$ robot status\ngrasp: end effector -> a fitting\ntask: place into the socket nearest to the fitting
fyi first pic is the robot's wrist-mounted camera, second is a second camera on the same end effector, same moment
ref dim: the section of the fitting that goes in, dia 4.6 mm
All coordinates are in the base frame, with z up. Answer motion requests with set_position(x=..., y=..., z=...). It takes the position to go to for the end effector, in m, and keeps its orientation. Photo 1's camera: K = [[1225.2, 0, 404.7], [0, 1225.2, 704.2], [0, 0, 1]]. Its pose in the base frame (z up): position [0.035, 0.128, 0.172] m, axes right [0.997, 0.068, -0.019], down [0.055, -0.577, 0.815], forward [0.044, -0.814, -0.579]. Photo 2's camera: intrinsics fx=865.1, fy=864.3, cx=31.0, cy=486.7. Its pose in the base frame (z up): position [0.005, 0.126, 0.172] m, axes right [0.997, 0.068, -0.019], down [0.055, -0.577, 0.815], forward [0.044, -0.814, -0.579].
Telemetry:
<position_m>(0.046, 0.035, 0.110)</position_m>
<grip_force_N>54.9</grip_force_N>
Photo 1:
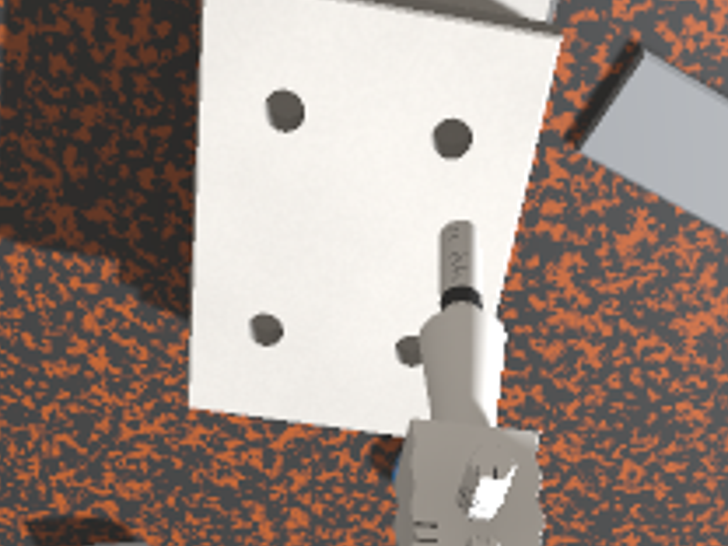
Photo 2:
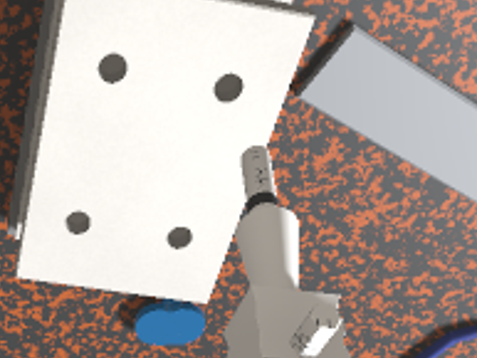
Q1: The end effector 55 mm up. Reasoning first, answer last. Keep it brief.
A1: Now at (0.046, 0.035, 0.110)
Move by (0.000, 0.000, 0.055)
x: 0.046 + 0.000 = 0.046
y: 0.035 + 0.000 = 0.035
z: 0.110 + 0.055 = 0.165
=> set_position(x=0.046, y=0.035, z=0.165)
